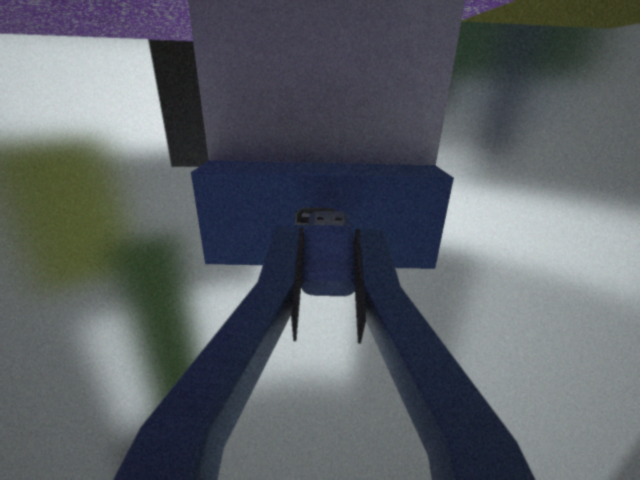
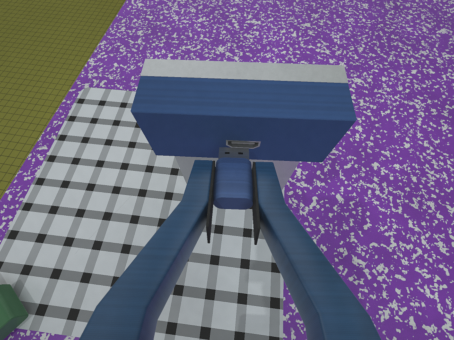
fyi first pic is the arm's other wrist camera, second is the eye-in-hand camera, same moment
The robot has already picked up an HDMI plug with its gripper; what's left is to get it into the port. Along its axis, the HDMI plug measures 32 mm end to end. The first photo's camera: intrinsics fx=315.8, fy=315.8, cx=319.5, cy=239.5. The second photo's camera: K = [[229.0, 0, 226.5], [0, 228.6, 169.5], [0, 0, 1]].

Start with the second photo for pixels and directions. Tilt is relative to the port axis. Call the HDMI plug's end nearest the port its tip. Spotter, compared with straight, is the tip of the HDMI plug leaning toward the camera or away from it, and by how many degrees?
Away from the camera, 19°

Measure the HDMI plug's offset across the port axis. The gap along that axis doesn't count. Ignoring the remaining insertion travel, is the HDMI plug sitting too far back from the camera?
Yes.

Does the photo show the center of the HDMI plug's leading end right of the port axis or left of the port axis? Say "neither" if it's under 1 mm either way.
Left

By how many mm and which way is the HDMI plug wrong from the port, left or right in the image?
4.3 mm left
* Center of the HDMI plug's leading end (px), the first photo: [329, 215]
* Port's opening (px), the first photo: [317, 216]
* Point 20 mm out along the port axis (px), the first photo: [316, 240]
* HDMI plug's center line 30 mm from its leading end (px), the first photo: [328, 284]
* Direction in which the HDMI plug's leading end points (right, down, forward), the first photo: [0.03, -0.71, 0.71]
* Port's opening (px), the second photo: [242, 144]
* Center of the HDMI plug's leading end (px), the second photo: [233, 150]
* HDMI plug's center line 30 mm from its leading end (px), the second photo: [233, 200]
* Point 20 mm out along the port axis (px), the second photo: [242, 182]
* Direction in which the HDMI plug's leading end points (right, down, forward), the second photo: [0.03, -0.71, 0.71]
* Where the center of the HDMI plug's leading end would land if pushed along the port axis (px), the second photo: [234, 145]
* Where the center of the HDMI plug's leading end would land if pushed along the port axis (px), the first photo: [329, 212]

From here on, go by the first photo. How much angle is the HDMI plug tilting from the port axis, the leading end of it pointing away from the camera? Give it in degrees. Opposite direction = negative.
-19

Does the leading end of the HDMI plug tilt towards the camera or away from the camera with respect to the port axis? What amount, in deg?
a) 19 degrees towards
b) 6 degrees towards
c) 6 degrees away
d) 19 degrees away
a

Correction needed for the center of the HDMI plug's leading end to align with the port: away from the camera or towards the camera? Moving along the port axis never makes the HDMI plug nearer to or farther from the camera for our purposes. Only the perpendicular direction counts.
Away

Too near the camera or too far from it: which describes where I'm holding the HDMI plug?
Too near the camera.
